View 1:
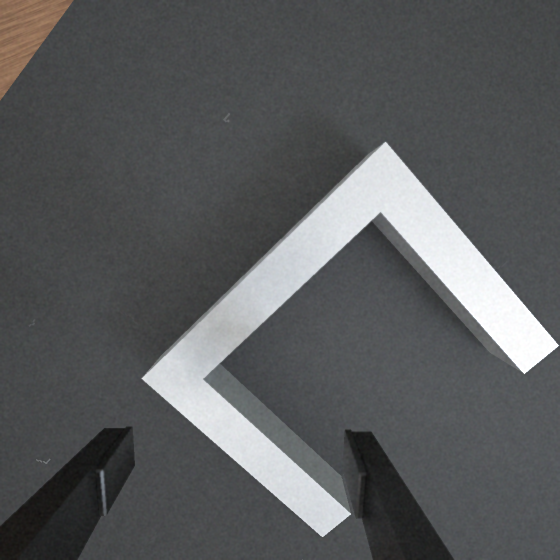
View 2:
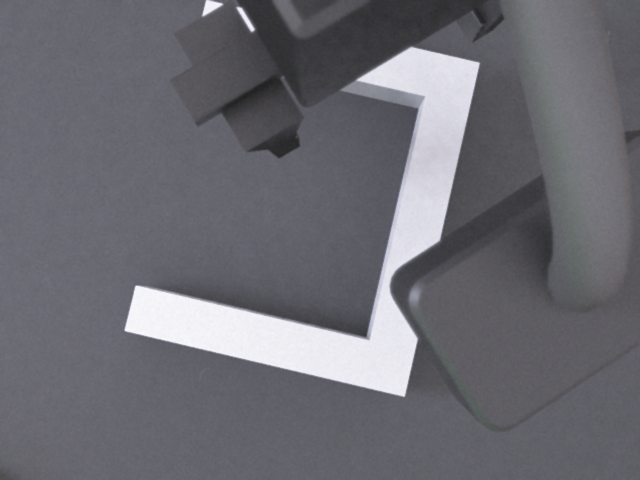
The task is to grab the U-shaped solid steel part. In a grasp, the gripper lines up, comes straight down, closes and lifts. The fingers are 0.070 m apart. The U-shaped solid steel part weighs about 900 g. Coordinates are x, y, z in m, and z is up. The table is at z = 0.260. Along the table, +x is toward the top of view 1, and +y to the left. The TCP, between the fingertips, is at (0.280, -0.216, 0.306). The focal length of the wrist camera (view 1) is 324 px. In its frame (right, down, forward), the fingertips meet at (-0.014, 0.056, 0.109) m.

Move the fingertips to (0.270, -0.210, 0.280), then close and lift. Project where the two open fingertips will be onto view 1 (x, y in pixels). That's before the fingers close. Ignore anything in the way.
(148, 426) and (315, 429)

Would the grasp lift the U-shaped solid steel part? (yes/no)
no

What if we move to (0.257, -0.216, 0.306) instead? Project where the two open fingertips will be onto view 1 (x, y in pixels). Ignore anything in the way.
(139, 505) and (340, 507)
